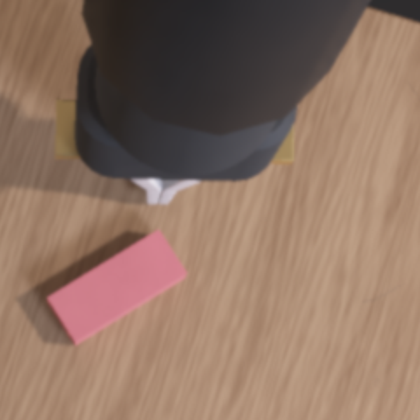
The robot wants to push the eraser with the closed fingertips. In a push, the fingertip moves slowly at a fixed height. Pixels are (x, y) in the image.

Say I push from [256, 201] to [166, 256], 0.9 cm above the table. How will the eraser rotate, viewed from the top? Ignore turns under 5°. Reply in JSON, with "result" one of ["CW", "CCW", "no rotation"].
{"result": "no rotation"}
